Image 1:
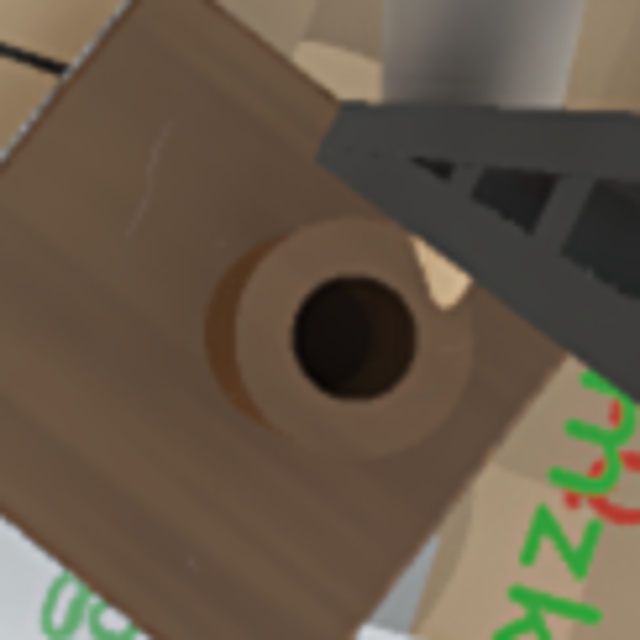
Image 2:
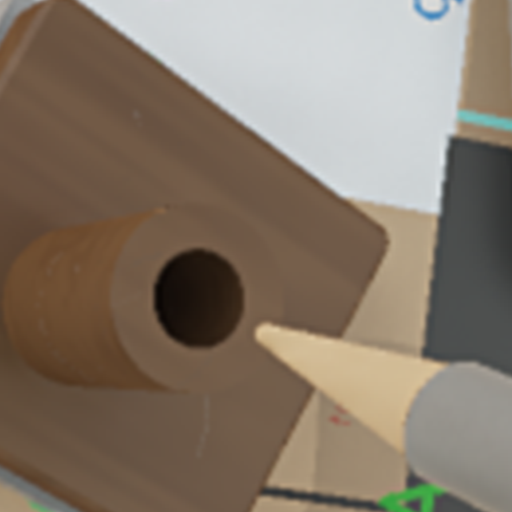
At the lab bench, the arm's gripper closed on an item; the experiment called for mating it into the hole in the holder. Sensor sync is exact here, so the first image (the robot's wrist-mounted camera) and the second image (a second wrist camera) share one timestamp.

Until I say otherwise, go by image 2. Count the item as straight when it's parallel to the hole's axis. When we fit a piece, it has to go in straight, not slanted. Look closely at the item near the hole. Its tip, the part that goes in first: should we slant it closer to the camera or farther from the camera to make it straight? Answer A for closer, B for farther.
B

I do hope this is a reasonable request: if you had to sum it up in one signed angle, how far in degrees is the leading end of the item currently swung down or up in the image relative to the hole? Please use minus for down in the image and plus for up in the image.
+16°

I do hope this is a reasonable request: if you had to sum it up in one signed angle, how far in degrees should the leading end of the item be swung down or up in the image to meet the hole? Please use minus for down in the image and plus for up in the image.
-16°

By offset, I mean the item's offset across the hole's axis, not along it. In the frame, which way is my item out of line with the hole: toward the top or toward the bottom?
bottom

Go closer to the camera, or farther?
Farther.

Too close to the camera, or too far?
Too close.
